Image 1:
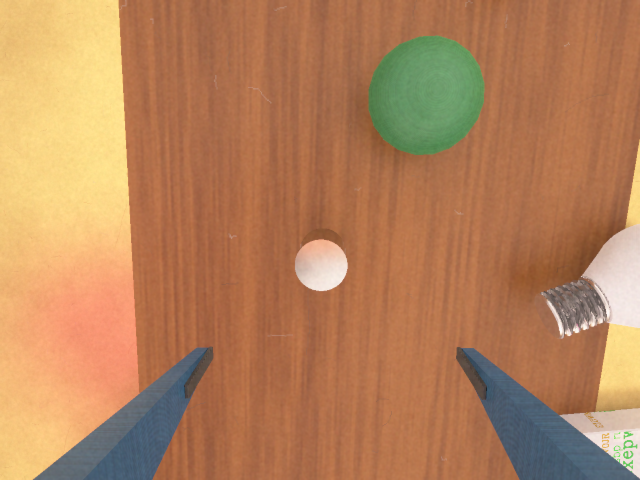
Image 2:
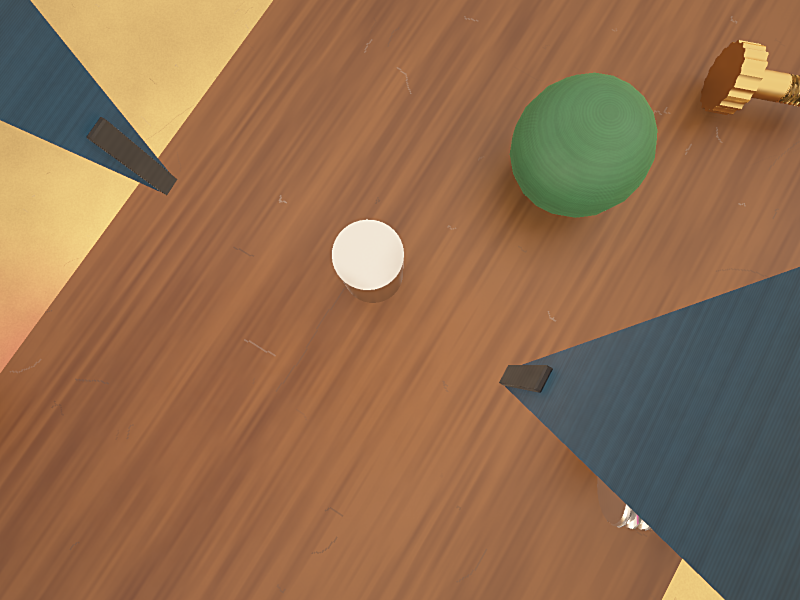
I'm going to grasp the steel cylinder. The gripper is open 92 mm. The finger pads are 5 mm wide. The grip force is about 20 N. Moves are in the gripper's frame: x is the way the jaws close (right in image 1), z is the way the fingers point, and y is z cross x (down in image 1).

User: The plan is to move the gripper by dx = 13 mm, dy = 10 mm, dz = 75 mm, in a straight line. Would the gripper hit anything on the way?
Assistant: No.

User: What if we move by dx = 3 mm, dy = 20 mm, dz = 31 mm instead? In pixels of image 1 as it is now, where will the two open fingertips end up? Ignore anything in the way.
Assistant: (241, 363) and (441, 363)

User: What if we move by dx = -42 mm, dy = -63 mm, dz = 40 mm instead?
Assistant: (137, 182) and (341, 180)
